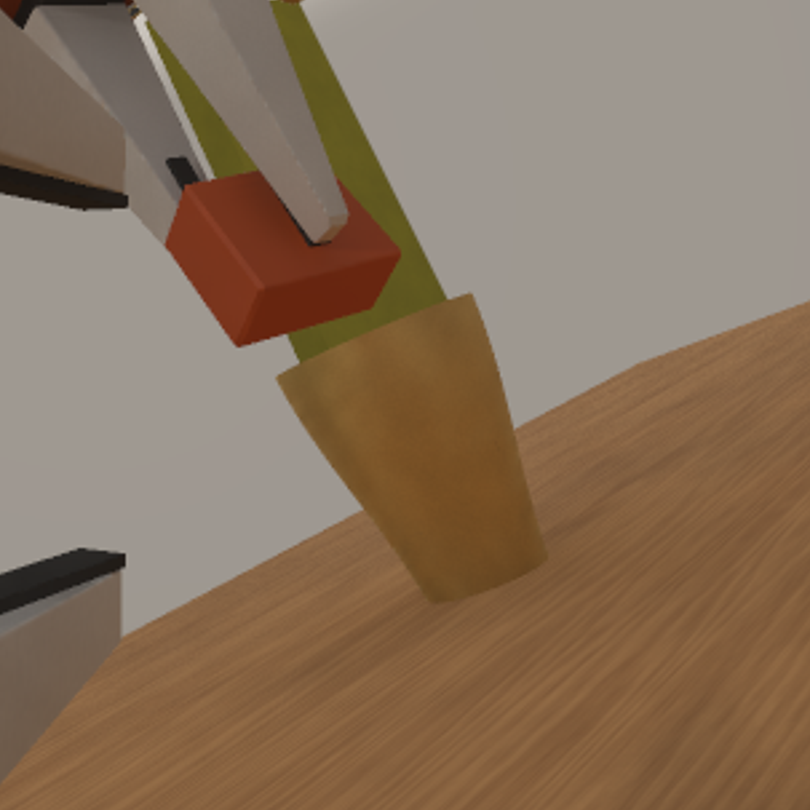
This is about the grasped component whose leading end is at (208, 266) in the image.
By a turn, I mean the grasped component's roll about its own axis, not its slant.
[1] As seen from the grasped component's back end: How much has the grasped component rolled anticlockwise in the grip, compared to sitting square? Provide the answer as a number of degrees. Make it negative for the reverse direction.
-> -11
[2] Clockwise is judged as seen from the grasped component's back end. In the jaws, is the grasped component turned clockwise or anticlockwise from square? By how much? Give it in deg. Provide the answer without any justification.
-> 11 degrees clockwise
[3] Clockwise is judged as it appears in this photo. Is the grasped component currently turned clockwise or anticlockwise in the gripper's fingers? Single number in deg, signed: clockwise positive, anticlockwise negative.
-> -11
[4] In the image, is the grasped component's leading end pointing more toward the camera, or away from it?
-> toward
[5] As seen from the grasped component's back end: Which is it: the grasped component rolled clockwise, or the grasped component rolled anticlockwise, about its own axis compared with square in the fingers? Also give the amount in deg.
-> 11 degrees clockwise
